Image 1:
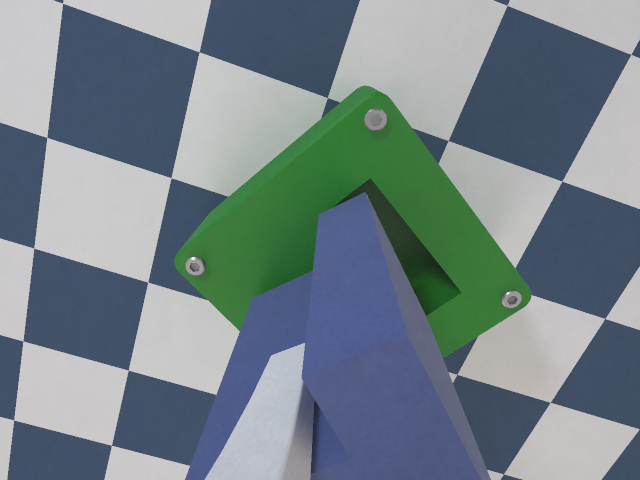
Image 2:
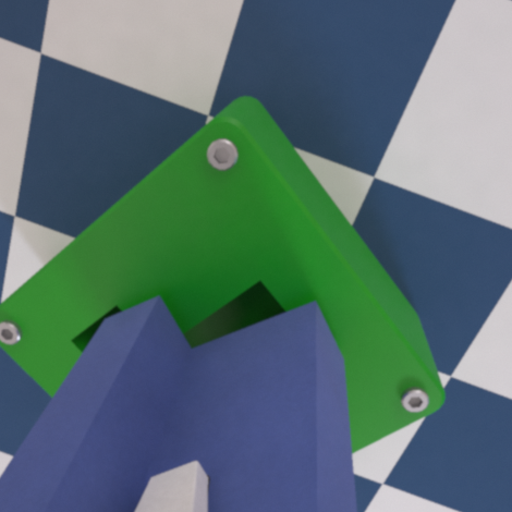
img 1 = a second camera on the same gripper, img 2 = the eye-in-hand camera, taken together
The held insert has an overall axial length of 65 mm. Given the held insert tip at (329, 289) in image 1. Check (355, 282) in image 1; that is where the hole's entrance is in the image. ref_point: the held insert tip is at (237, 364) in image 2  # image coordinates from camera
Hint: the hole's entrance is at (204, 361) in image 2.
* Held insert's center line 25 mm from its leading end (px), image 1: (328, 341)
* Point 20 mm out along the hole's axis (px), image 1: (360, 323)
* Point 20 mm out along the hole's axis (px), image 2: (185, 419)
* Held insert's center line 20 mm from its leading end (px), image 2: (223, 428)
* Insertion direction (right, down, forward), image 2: [0.15, -0.45, 0.88]
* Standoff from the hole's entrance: 2.1 mm
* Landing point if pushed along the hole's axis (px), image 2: (238, 359)
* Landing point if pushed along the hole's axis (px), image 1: (329, 286)
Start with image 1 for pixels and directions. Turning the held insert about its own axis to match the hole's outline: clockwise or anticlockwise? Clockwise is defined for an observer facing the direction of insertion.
Anticlockwise
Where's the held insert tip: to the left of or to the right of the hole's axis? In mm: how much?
7.0 mm left
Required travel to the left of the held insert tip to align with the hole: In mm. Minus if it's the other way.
-7.0
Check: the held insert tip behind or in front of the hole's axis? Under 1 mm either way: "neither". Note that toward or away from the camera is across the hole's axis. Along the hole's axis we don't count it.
neither
